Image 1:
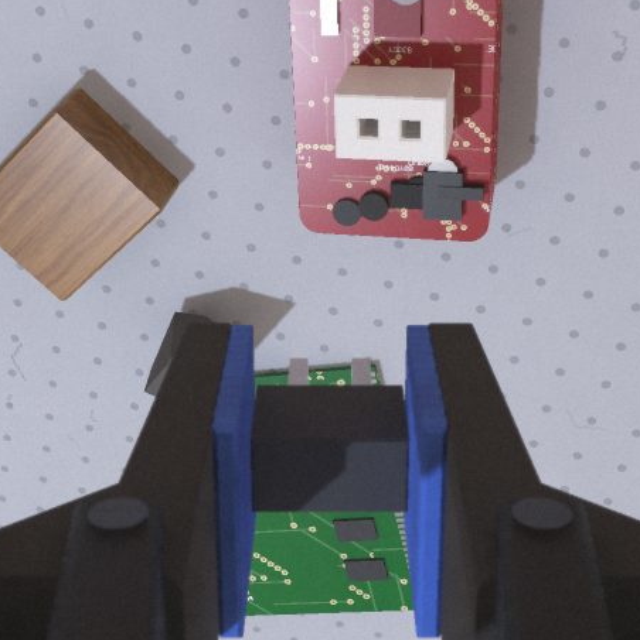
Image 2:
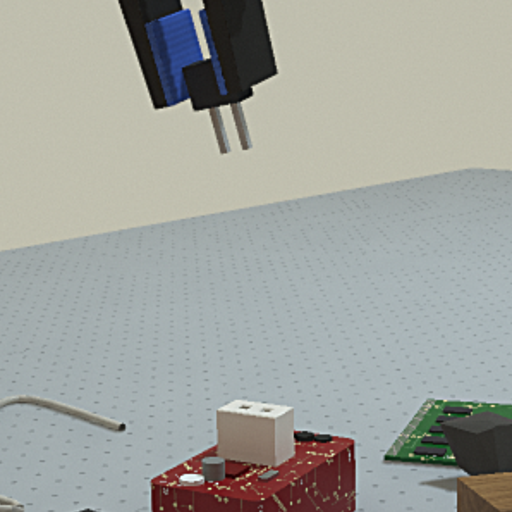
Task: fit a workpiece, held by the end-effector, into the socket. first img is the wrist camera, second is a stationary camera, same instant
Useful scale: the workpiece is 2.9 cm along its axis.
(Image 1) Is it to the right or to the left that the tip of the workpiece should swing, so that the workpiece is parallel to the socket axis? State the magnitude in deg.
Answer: 7° right

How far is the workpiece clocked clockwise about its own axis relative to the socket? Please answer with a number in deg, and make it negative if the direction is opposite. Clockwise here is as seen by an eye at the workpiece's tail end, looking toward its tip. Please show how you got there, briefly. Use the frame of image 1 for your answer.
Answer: Across its tip, its midline runs from (289, 366) to (369, 366)
Matched to the socket, that would run from (289, 367) to (369, 365)
So it's rolled about 1° clockwise
Answer: 1

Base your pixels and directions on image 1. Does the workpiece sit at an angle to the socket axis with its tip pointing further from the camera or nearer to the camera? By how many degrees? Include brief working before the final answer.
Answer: Tip at (329, 366)
20 mm back along its center line: (329, 437)
If it were straight, that would be at (298, 461)
The difference has a component of 28.9 px nearer to the camera
At about 6.78 px/mm, that's 28.9 / 6.78 = 4.3 mm
Its tail end leans asin(4.3 / 20) = 12° that way, so its tip points further from the camera
Answer: 12° further

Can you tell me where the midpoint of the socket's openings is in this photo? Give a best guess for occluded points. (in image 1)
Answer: (389, 129)

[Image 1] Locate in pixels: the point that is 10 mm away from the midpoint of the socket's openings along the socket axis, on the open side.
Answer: (381, 150)

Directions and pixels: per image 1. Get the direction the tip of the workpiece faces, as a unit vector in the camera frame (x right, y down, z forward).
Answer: [0.00, -0.34, 0.94]

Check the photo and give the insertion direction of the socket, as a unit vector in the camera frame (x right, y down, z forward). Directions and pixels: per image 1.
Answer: [0.18, -0.49, 0.85]

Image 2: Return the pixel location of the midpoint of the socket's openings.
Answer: (254, 408)

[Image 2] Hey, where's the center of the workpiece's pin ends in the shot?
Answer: (236, 150)

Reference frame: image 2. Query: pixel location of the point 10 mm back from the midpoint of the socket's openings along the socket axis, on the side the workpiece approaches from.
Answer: (254, 377)

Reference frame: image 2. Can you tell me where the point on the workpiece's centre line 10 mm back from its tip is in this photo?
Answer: (228, 119)

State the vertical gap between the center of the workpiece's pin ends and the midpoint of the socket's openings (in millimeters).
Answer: 81.9

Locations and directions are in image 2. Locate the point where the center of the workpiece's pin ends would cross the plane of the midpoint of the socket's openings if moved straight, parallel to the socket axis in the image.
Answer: (243, 407)

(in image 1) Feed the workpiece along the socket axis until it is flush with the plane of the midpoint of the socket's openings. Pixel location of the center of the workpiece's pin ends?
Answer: (409, 125)
